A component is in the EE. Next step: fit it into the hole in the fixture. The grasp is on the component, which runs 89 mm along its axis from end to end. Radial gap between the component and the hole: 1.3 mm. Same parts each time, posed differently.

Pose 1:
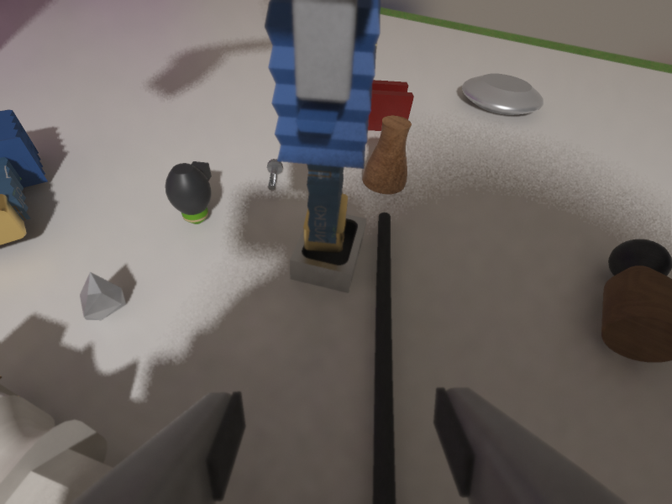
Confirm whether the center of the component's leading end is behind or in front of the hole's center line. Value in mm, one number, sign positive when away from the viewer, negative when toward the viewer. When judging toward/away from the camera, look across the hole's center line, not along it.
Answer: 0.6
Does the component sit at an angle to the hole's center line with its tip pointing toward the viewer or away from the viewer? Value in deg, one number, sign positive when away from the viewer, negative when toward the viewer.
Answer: 0
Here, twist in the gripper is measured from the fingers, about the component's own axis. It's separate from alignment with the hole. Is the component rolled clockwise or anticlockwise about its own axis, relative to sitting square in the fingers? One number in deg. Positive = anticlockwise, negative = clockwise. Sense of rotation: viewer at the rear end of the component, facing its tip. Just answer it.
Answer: 0
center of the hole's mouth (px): (331, 237)

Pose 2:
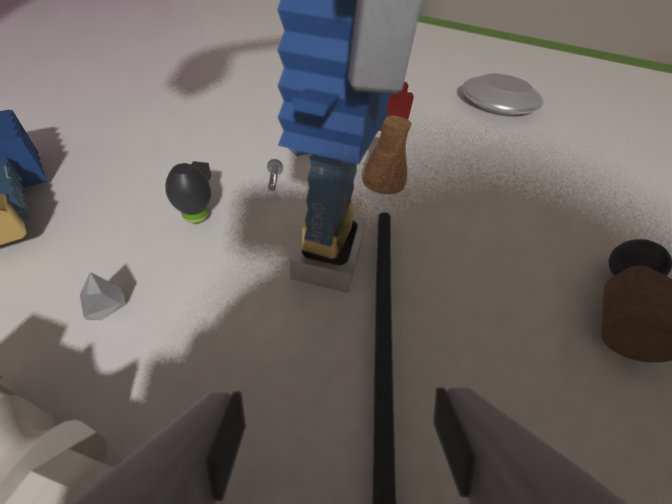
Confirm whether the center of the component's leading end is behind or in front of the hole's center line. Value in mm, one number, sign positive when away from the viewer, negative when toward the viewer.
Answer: -1.9
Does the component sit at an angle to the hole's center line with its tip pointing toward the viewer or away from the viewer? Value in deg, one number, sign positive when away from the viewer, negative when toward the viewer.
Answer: -6
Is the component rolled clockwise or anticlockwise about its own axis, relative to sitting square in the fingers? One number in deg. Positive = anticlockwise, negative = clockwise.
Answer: -23
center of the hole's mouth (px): (331, 237)

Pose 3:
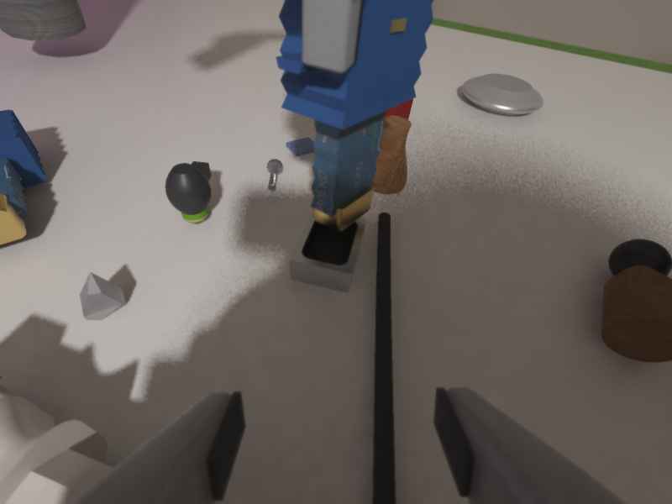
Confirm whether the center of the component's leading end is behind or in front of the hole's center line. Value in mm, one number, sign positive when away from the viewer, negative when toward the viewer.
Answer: 10.4
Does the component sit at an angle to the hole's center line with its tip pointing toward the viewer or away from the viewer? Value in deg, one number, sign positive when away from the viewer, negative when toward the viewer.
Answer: -6
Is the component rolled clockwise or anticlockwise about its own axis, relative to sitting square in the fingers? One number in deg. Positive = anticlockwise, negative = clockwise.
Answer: -15
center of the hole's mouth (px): (331, 237)

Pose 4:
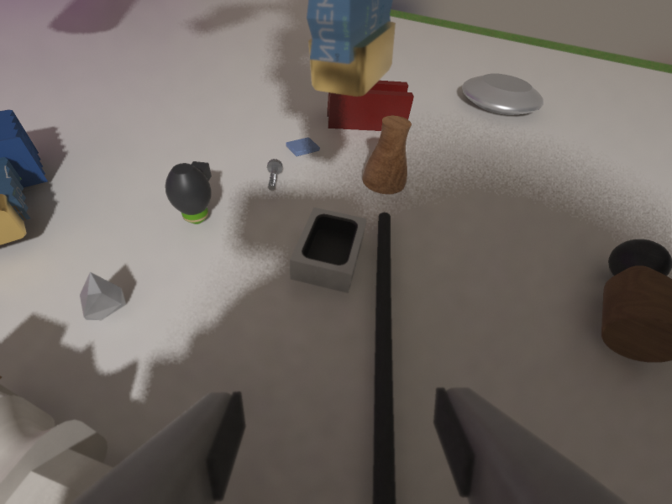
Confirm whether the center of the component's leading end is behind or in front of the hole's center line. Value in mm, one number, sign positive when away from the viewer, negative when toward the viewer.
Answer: -1.7
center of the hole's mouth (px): (331, 237)
